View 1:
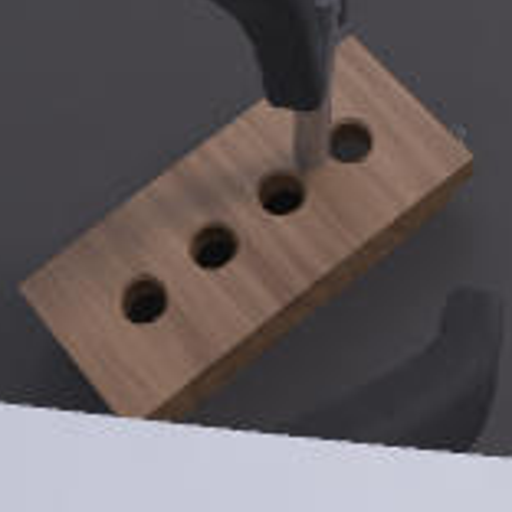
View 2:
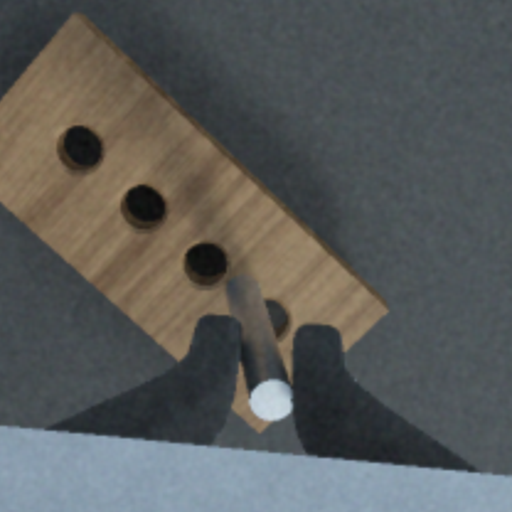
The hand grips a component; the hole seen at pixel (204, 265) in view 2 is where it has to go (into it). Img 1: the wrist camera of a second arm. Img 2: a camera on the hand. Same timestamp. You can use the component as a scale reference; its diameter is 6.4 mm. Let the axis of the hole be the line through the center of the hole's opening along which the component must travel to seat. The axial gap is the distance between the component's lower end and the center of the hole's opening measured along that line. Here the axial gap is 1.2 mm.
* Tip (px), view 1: (310, 156)
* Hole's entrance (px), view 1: (280, 192)
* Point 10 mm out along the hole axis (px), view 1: (273, 166)
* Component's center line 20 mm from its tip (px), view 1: (313, 86)
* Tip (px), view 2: (242, 291)
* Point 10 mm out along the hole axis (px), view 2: (200, 279)
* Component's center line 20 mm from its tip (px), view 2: (254, 334)
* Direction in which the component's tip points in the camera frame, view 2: [-0.07, -0.39, 0.92]
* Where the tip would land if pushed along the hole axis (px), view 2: (242, 289)
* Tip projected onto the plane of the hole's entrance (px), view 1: (311, 159)

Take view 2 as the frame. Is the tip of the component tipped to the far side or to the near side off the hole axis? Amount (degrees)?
3° to the near side

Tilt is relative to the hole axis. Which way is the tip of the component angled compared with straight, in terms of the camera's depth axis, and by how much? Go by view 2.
Toward the camera, 3°

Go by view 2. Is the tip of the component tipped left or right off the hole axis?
Left

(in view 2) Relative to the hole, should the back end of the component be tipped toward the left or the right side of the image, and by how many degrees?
Toward the left side, 9 degrees

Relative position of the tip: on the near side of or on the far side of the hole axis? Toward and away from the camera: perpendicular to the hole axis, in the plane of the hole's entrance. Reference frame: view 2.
Far side

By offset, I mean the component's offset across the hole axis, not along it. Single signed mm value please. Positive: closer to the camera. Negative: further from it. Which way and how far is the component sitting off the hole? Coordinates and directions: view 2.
-3

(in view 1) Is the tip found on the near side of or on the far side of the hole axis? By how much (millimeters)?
5 mm to the far side

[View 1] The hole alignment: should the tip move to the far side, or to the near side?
Near side
